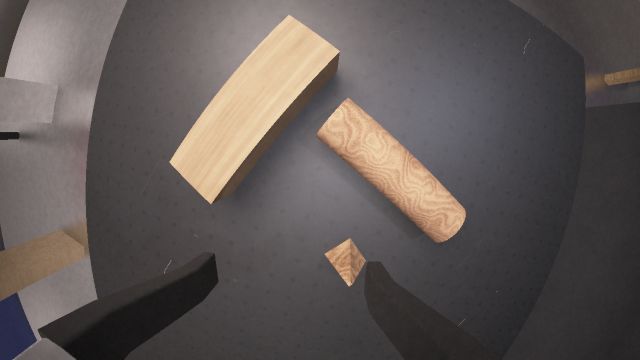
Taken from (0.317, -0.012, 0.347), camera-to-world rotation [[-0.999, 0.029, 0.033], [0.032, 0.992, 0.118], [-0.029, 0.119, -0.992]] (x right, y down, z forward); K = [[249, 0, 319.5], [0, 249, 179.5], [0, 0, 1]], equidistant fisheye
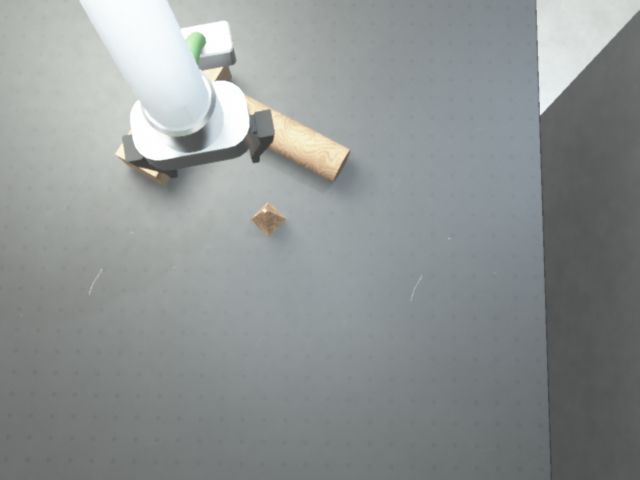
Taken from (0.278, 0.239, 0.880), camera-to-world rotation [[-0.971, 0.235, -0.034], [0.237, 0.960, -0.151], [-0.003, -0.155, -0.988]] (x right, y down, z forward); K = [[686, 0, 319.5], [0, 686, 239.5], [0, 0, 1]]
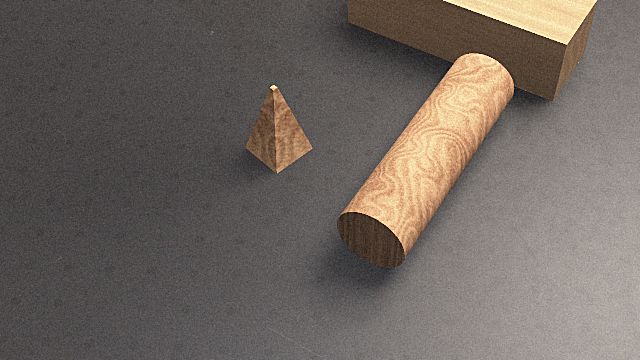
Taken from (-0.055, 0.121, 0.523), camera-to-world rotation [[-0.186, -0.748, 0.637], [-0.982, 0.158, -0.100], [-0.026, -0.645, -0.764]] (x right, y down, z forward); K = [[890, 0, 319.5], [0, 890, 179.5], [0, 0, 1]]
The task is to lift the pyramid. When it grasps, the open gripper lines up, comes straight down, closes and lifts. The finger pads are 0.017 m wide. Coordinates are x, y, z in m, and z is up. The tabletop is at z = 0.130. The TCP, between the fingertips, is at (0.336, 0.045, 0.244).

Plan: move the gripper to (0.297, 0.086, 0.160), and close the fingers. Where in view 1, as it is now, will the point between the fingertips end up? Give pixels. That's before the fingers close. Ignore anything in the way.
(353, 269)

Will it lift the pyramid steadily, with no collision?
Yes

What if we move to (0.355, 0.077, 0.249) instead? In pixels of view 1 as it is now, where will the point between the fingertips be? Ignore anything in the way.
(256, 330)

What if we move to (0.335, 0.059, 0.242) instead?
(293, 296)

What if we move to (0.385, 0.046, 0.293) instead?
(141, 327)

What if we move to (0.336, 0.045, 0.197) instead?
(298, 240)
